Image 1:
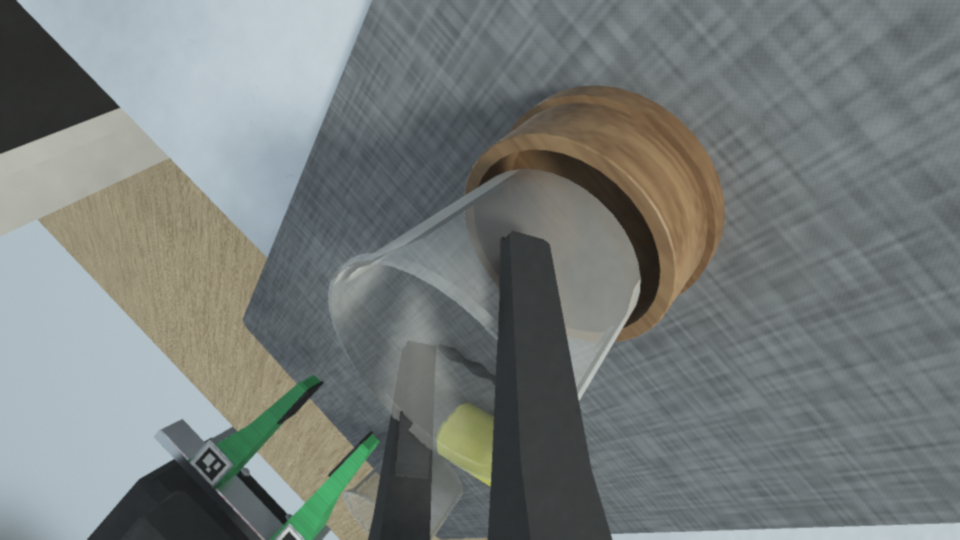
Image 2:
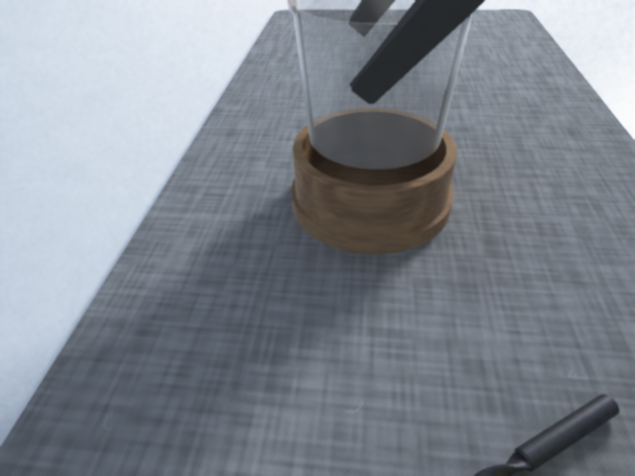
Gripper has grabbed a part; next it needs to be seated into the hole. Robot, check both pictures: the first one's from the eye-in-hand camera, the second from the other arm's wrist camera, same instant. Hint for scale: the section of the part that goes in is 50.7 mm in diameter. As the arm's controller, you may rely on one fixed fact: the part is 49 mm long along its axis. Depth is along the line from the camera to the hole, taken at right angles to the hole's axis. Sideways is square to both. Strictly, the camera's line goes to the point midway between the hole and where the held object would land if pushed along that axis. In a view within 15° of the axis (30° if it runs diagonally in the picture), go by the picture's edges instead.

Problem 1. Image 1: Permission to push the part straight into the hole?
Yes. It's lined up and straight, so push it straight in.
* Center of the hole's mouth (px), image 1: (558, 247)
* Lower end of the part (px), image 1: (549, 257)
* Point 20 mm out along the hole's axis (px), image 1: (517, 289)
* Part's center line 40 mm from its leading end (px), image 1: (455, 352)
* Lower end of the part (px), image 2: (374, 133)
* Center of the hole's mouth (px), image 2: (373, 144)
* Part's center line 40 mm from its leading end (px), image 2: (380, 24)
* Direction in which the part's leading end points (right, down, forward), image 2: [0.03, 0.74, 0.67]
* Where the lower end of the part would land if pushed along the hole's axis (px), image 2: (373, 144)
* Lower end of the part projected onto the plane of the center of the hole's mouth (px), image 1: (558, 247)
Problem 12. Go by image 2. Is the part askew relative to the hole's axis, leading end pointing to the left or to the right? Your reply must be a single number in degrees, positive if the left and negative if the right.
0
